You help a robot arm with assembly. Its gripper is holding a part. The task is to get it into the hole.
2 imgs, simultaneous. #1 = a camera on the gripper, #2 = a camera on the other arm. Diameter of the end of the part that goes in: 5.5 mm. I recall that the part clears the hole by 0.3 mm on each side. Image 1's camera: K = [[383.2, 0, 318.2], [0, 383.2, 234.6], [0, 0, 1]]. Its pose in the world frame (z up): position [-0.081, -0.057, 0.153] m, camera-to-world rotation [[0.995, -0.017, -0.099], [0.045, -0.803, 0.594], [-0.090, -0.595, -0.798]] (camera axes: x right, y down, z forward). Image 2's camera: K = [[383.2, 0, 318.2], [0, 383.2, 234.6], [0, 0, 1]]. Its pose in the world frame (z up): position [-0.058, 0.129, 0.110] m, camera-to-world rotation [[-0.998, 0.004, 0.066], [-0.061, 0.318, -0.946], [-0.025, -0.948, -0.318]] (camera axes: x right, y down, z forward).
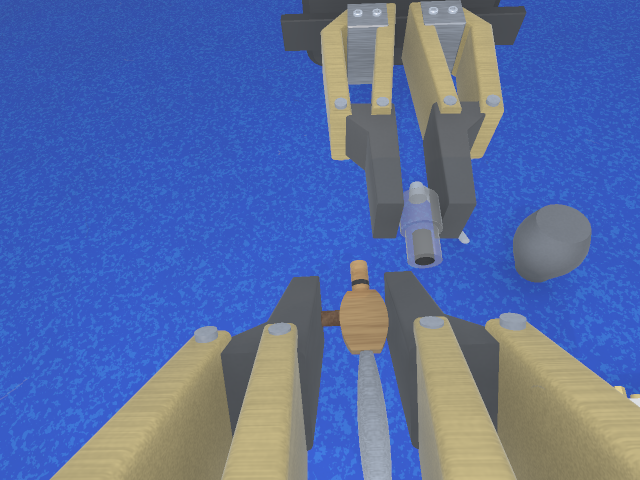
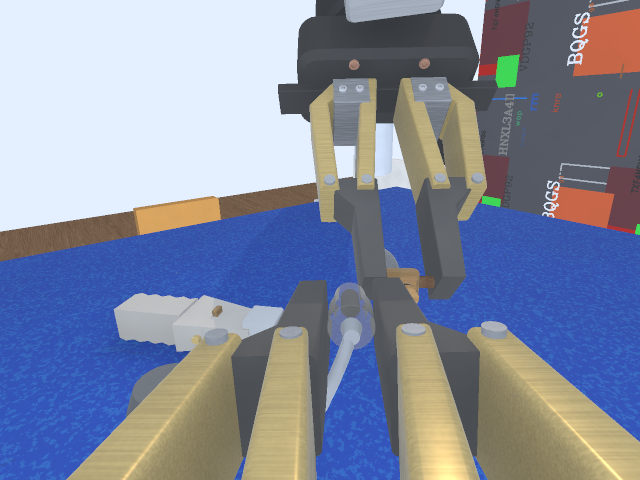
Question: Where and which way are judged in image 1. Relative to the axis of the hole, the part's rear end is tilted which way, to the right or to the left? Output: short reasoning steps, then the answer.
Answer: Leading end at [358, 263]
50 mm back along its center line: [374, 438]
If it were straight, that would be at [361, 438]
The difference has a component of 12.3 px to the right
At about 3.88 px/mm, that's 12.3 / 3.88 = 3.2 mm
Its rear end leans asin(3.2 / 50) = 4° that way, so its leading end points to the left
Answer: right
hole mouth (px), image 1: [424, 261]
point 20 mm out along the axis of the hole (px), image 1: [431, 323]
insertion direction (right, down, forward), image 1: [0.03, -0.87, 0.49]
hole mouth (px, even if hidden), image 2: [349, 297]
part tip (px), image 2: [411, 298]
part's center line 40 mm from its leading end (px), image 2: [390, 266]
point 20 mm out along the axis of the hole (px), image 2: [349, 279]
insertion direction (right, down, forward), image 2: [-0.06, 0.20, -0.98]
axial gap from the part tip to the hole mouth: 0.3 mm
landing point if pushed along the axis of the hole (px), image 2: [411, 299]
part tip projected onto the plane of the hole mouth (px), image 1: [358, 262]
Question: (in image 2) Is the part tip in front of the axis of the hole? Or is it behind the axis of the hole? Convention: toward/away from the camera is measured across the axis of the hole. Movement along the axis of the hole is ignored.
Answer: behind
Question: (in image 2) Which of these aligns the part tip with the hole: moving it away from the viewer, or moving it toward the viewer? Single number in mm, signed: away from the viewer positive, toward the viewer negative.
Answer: -5.7
